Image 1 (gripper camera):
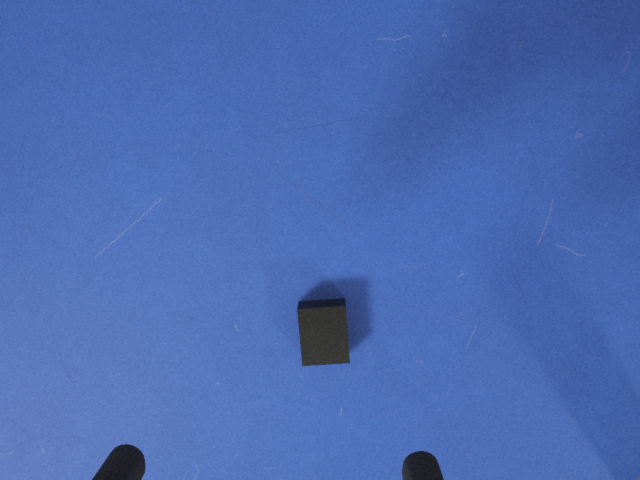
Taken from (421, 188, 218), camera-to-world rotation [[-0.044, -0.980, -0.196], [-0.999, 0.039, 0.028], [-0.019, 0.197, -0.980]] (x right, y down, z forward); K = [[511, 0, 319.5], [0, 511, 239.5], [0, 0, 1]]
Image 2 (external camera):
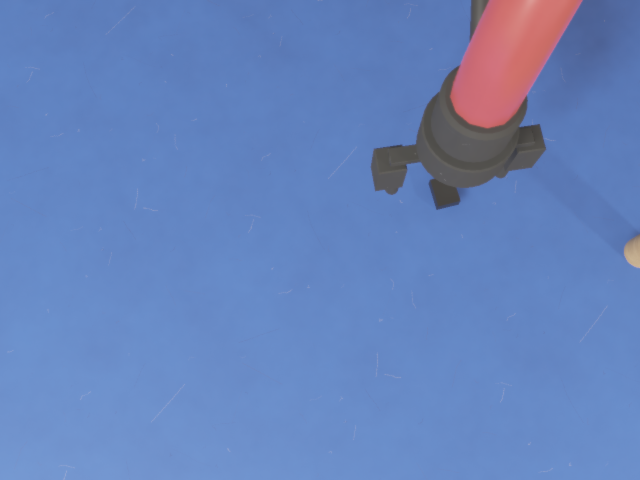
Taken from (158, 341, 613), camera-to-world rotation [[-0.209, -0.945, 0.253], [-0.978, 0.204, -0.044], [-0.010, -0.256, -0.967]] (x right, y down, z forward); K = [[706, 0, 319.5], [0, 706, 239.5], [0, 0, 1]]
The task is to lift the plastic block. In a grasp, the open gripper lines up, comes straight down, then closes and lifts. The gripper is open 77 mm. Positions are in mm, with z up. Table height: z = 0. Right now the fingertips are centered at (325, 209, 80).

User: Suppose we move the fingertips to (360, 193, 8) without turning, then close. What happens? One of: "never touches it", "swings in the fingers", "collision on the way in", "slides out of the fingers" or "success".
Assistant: never touches it

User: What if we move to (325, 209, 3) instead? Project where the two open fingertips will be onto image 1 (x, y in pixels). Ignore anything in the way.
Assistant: (207, 353) and (377, 357)
